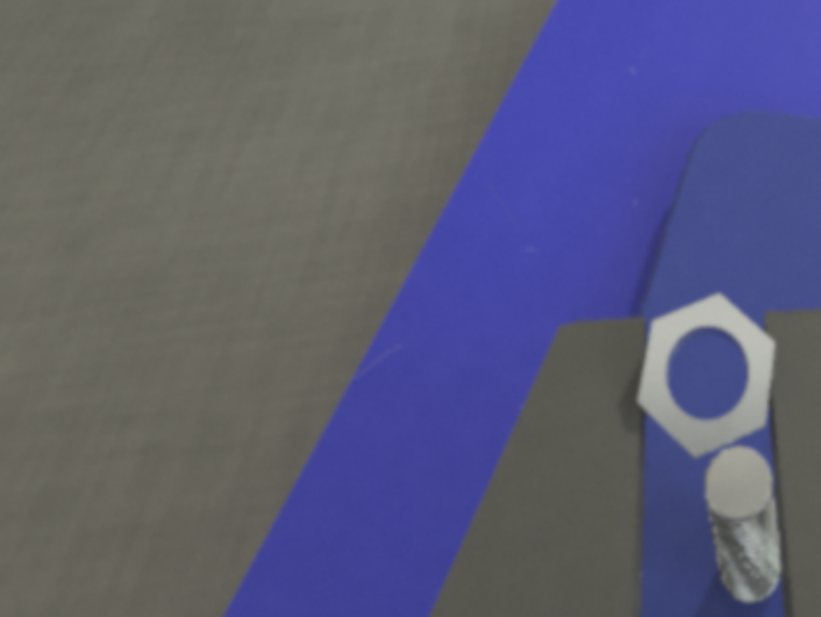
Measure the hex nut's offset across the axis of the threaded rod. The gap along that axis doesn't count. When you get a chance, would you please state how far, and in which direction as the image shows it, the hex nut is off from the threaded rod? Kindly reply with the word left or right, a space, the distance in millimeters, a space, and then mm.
left 1.2 mm

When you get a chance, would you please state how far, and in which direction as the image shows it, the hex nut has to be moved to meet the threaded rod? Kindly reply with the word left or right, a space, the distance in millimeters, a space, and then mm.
right 1.2 mm

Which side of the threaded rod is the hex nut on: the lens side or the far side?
the far side

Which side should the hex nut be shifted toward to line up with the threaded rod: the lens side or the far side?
the lens side

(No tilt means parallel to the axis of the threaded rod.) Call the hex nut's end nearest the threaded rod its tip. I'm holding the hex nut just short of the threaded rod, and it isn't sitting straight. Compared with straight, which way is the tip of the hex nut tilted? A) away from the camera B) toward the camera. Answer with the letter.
A
